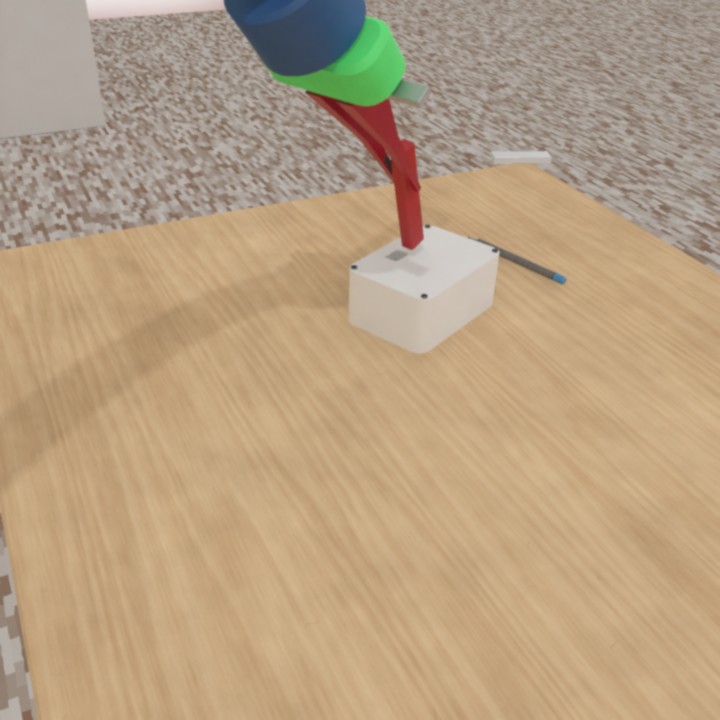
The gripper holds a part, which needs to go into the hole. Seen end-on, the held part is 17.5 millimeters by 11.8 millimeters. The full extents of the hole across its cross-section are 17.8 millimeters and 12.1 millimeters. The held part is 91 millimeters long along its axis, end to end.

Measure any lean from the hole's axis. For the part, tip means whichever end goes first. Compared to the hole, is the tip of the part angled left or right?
Right.

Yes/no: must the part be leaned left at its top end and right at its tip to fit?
no

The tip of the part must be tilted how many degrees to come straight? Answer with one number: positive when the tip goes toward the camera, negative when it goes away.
+15°

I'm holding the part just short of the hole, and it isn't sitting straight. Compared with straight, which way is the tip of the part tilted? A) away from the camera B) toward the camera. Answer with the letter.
A

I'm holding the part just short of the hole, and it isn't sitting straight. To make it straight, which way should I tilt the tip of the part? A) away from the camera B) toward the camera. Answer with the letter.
B

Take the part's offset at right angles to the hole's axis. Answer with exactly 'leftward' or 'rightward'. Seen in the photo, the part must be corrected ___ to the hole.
leftward

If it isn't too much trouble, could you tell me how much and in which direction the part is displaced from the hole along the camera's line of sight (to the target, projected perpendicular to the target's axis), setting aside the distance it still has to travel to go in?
4.2 mm away from the camera

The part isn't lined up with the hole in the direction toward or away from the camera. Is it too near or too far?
Too far
